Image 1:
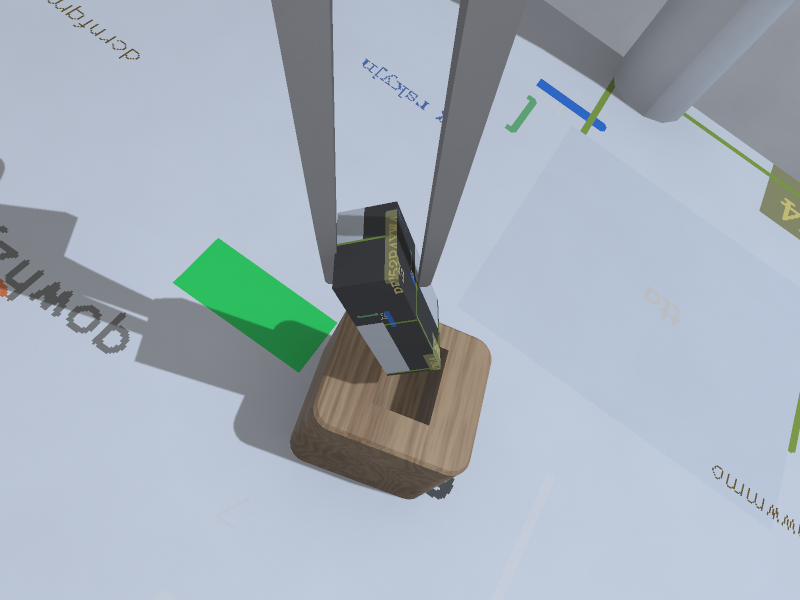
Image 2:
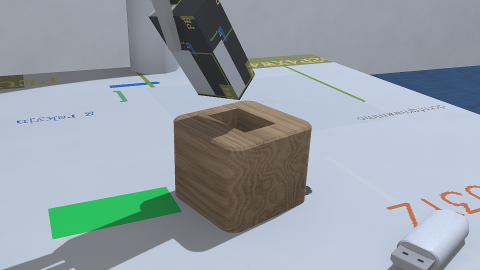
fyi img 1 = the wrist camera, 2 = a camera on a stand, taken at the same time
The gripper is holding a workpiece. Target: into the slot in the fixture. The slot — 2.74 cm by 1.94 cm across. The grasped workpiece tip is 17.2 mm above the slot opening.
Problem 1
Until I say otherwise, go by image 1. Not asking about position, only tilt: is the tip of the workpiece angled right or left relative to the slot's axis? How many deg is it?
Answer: Right, 34 degrees
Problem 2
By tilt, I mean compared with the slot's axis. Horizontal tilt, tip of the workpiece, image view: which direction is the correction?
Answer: Left
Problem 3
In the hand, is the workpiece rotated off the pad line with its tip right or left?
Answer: Right
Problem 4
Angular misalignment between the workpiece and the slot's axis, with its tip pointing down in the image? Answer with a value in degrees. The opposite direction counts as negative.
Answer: 6
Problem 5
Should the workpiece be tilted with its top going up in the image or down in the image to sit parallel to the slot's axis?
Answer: Down
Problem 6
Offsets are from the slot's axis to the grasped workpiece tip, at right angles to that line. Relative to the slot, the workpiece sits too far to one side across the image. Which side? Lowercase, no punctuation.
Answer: left
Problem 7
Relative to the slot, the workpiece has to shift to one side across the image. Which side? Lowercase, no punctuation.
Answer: right
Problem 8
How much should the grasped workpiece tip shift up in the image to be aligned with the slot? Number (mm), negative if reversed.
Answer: -5.3
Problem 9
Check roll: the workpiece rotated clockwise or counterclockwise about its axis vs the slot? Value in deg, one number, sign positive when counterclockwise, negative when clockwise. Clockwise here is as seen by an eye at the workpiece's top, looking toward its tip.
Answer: 16
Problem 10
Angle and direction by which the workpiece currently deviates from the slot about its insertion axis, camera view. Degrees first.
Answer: 16° counterclockwise
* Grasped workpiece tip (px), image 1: (413, 337)
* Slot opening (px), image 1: (411, 375)
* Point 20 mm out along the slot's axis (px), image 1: (434, 352)
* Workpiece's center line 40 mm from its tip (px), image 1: (372, 257)
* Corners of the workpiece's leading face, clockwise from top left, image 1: (388, 307), (438, 300), (440, 369), (387, 375)
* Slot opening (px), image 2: (241, 119)
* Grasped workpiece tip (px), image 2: (226, 85)
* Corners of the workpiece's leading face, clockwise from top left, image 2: (214, 71), (255, 74), (239, 100), (198, 95)
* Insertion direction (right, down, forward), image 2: [-0.03, 0.93, 0.38]
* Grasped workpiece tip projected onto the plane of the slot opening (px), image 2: (225, 120)
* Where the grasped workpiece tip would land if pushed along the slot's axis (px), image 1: (395, 358)
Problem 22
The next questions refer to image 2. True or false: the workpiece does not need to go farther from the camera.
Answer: False
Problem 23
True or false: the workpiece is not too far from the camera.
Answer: True
